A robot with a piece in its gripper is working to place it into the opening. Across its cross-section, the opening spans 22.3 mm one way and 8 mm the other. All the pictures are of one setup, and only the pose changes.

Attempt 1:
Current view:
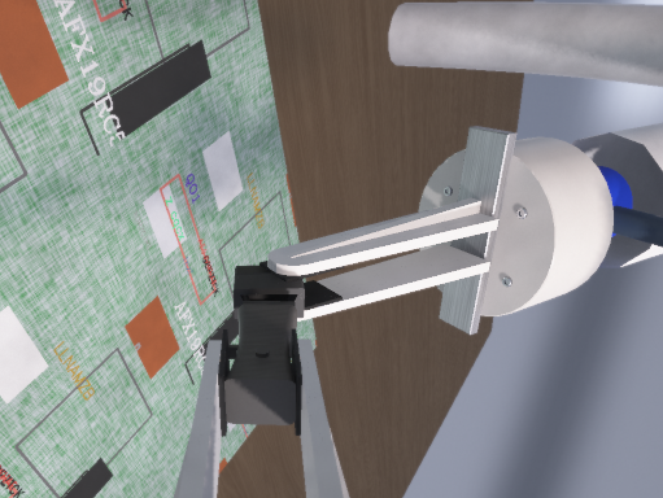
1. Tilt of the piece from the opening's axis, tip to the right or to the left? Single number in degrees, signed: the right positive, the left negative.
4
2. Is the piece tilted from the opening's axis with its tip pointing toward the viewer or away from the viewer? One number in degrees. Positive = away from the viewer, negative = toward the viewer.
0
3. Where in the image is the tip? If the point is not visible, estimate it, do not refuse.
(269, 307)
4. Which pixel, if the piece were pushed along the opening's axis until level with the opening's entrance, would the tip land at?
(269, 303)

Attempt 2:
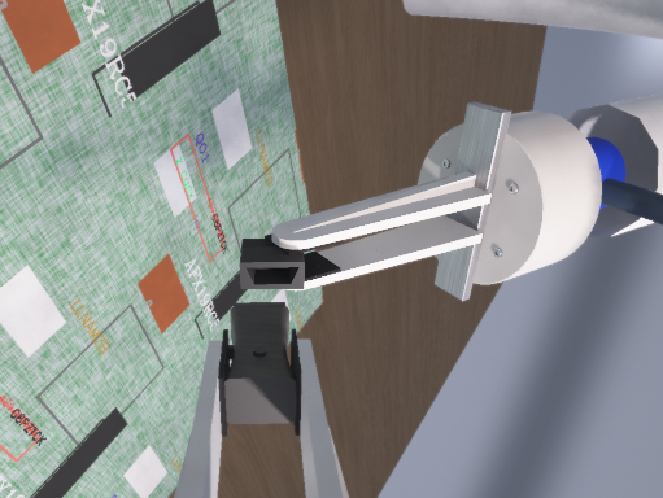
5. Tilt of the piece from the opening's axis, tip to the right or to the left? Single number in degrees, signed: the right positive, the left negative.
-1
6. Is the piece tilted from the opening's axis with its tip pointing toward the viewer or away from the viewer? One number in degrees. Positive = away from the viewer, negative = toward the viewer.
6
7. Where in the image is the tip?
(259, 309)
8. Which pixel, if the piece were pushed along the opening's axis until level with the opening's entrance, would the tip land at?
(260, 274)
